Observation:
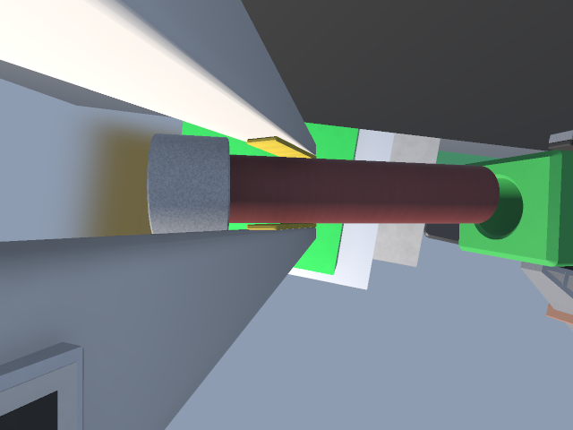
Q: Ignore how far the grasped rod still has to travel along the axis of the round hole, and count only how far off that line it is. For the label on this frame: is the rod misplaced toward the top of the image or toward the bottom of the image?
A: Top
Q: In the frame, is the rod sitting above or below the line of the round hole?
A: Above
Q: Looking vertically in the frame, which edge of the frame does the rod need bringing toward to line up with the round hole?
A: The bottom edge
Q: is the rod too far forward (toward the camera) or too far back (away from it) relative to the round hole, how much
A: too far forward, 1.2 mm
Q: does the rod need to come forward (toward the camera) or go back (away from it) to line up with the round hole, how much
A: back, 1.2 mm
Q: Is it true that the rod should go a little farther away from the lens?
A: Yes
